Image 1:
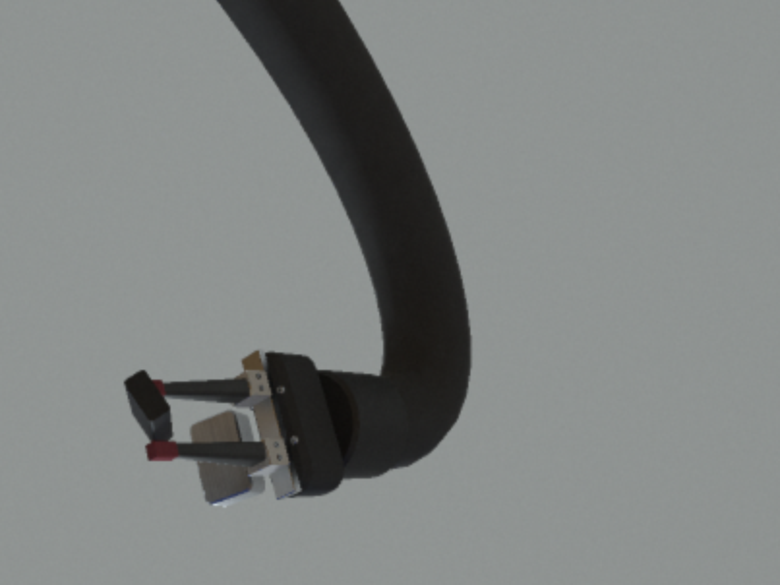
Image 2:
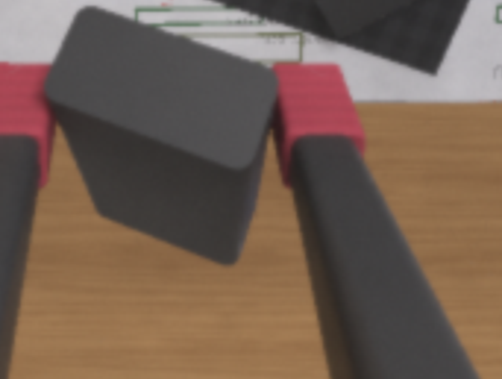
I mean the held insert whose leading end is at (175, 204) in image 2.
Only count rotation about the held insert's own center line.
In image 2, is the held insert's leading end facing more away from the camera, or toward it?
Away
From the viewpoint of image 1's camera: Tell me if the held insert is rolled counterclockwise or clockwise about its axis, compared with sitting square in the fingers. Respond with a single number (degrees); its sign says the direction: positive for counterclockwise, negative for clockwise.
21.5
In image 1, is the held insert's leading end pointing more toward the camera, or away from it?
Toward
